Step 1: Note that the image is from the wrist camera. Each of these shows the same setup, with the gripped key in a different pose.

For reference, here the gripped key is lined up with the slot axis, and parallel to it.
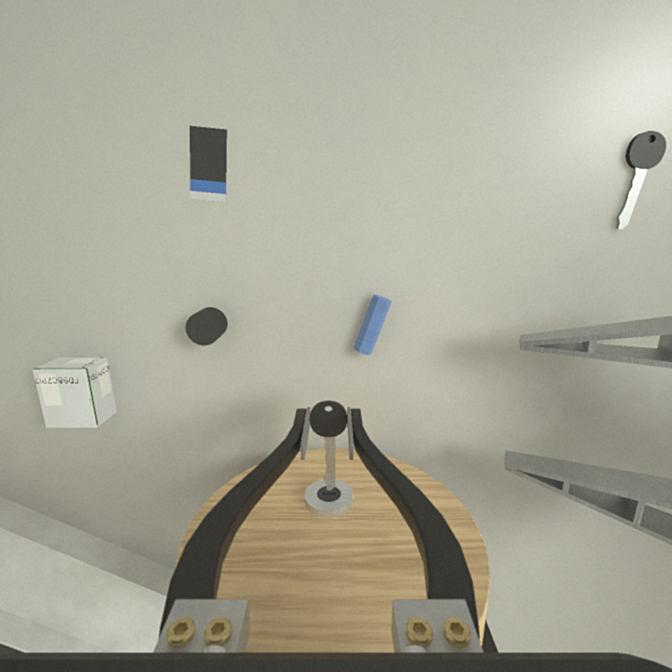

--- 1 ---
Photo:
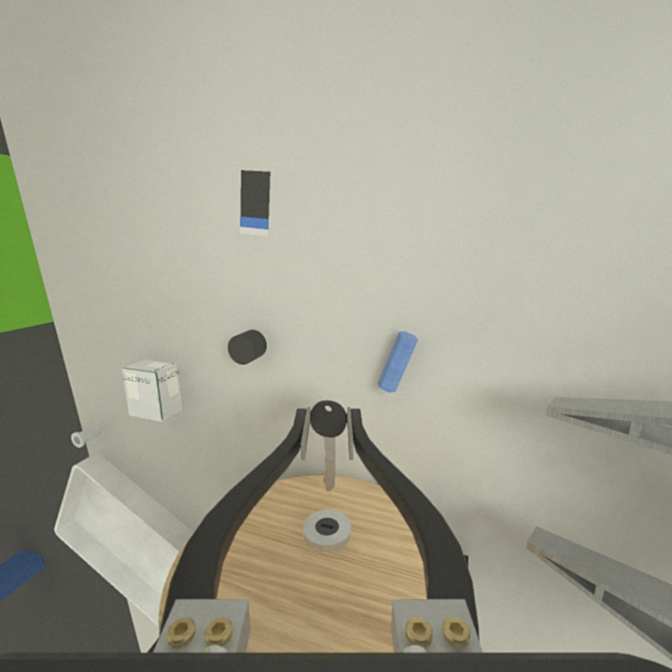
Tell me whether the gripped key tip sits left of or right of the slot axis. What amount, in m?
0.0007 m right
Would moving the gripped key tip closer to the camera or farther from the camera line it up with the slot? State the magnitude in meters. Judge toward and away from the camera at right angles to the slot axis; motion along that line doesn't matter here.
0.0015 m closer
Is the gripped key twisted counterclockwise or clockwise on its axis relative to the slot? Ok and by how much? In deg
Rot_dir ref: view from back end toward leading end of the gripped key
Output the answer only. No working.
6° counterclockwise
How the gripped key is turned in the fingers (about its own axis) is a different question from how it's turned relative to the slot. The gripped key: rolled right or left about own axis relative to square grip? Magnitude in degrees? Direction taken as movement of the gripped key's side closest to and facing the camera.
14° left
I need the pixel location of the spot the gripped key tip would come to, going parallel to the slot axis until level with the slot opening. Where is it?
[328, 524]

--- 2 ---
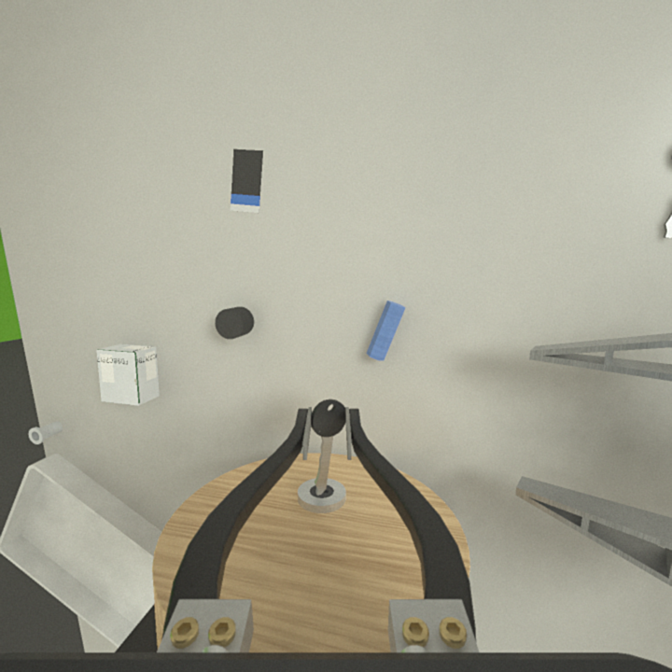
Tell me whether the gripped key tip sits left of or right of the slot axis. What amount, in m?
0.0017 m left
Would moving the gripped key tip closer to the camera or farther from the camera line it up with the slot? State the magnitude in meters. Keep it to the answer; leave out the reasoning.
0.0061 m farther
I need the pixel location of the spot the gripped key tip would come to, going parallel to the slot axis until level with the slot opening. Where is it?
[318, 497]

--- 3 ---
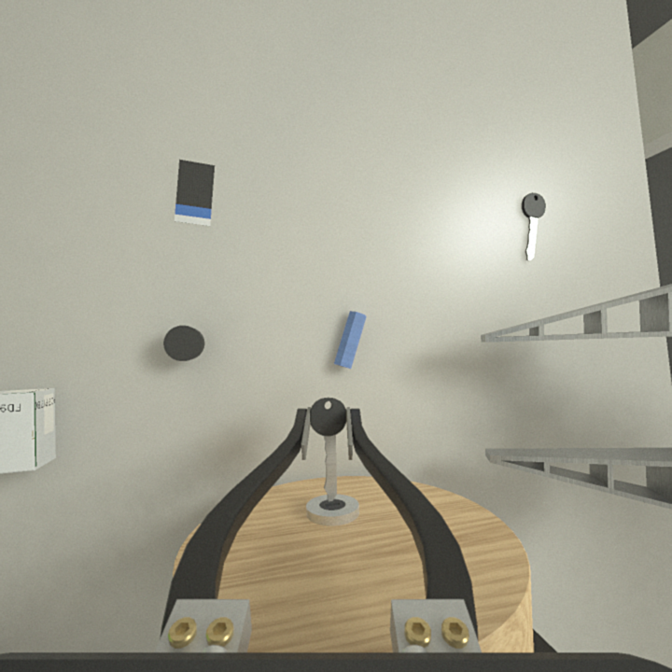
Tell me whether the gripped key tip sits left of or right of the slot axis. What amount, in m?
0.0013 m left
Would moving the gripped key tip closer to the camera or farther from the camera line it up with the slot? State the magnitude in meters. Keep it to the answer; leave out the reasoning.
0.0020 m closer
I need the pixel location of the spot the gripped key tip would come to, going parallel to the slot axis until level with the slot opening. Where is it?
[329, 502]

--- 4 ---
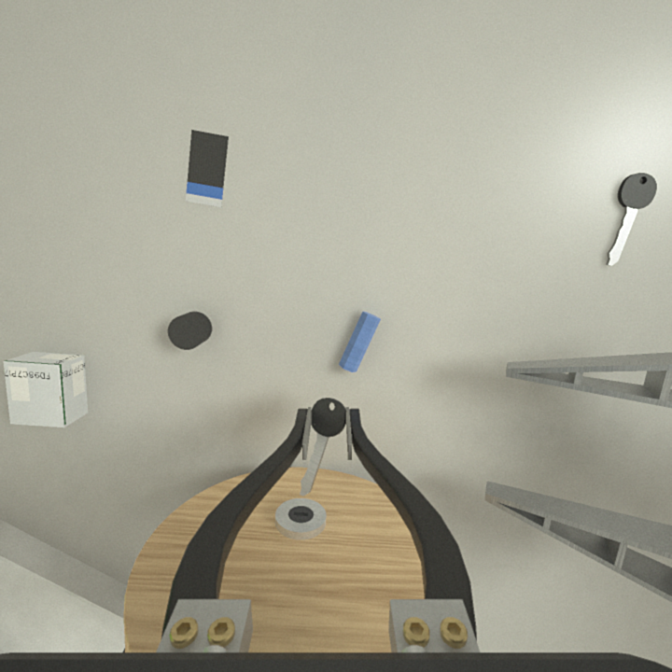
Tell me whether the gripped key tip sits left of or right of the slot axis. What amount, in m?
0.0000 m
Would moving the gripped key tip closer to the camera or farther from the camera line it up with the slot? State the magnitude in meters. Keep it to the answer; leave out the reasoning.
0.0001 m closer
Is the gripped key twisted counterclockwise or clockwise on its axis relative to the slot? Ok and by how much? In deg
27° clockwise
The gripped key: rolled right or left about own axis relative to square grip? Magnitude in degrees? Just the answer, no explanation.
25° left
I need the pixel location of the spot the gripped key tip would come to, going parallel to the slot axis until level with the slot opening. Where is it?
[301, 514]

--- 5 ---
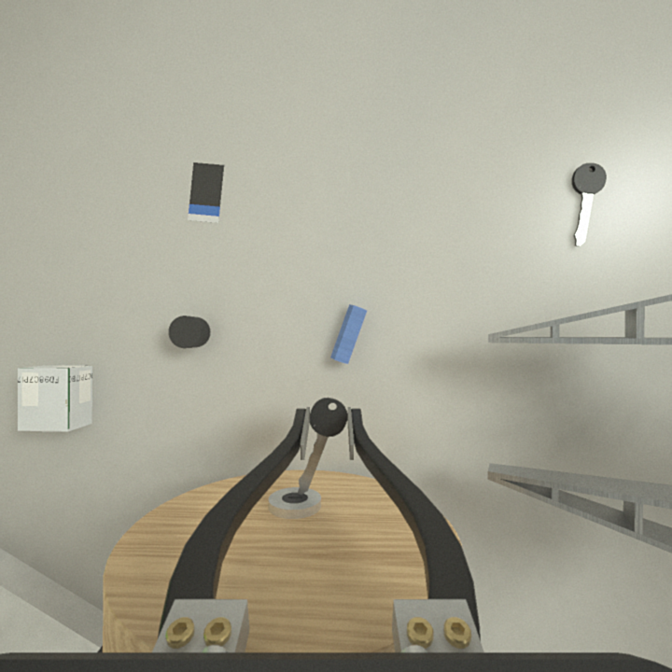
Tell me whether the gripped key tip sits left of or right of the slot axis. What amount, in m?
0.0021 m right
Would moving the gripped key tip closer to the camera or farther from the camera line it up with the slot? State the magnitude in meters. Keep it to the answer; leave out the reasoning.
0.0038 m closer
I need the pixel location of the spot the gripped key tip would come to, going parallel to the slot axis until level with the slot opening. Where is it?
[299, 494]

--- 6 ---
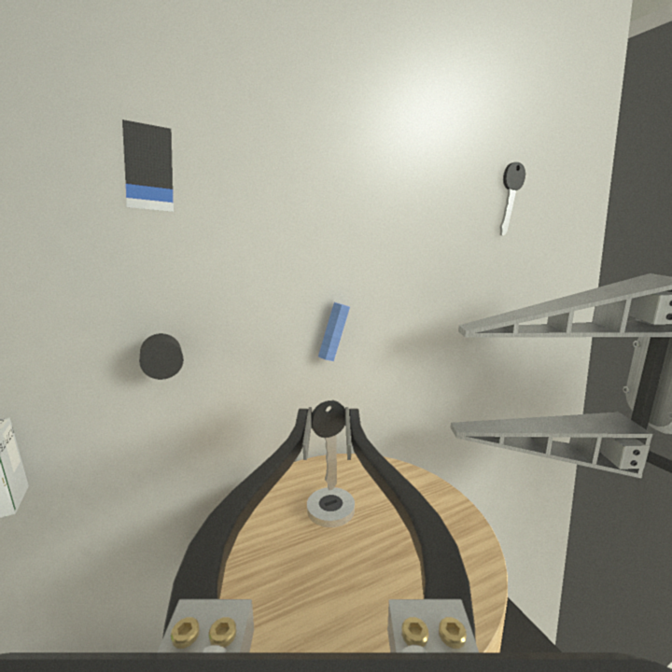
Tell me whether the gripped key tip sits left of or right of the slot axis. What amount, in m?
0.0001 m left
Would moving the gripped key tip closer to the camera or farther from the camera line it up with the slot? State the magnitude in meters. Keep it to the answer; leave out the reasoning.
0.0000 m
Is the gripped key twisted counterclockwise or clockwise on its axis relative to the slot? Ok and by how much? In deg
0°
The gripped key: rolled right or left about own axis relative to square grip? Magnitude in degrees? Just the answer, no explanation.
25° right
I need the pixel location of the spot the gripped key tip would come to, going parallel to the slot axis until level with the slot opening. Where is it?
[330, 502]

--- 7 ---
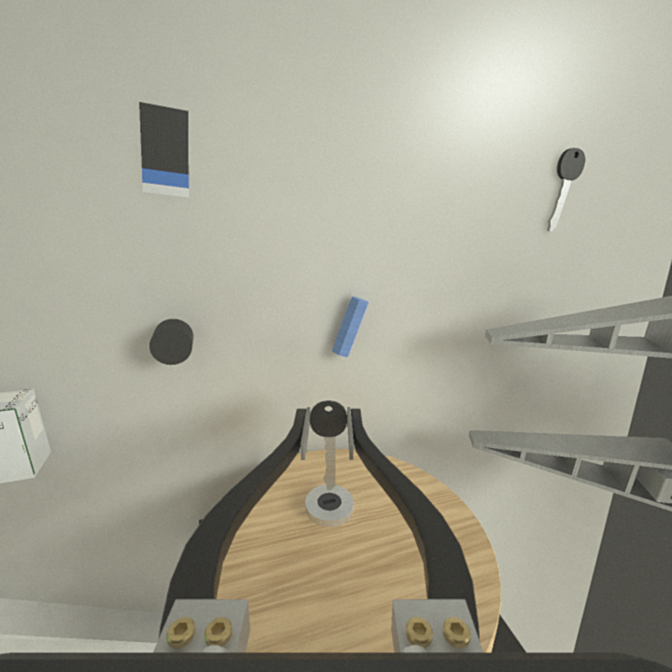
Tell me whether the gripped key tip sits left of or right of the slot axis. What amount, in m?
0.0004 m left
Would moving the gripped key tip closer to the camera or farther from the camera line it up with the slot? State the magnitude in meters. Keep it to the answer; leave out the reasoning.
0.0016 m closer
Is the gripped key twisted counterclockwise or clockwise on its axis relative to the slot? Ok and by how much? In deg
18° clockwise
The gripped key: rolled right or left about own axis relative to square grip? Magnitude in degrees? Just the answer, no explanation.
0°
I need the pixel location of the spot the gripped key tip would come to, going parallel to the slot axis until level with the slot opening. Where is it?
[328, 499]
